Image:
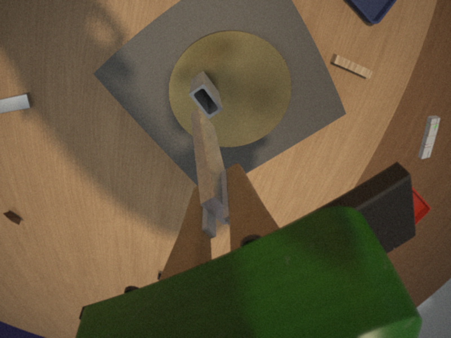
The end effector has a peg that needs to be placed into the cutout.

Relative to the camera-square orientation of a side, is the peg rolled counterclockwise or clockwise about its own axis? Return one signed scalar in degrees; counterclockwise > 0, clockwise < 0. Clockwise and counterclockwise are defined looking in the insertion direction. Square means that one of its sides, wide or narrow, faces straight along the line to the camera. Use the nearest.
26
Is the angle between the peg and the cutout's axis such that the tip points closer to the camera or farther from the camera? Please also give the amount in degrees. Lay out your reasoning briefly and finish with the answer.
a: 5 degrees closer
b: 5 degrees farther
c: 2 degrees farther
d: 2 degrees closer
If it were straight, the peg would be seen about 24° from end-on
It's seen about 29° from end-on
Its tail end leans 29 - 24 = 5° farther from the camera, so its tip points closer to the camera
Final answer: a
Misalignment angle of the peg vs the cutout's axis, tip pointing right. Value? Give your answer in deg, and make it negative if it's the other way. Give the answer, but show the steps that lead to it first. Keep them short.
Tip at [202, 120]
50 mm back along its center line: [213, 181]
If it were straight, that would be at [204, 172]
The difference has a component of 8.7 px right
At about 2.54 px/mm, that's 8.7 / 2.54 = 3.4 mm
Its tail end leans asin(3.4 / 50) = 4° that way, so its tip points left
Final answer: -4
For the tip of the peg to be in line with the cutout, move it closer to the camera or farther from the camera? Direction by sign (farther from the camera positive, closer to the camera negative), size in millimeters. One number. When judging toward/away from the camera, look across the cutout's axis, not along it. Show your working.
Tip at [202, 120], cutout at [206, 101]
Gap along the axis ≈ 22.2 mm
Pushed straight in, it lands at [202, 106]
Its miss has a component of 4.6 px farther from the camera
Scale that way ≈ 1.47 px/mm
Offset = 4.6 / 1.47 = 3.1 mm
Final answer: -3.1
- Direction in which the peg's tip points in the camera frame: [-0.16, -0.64, 0.75]
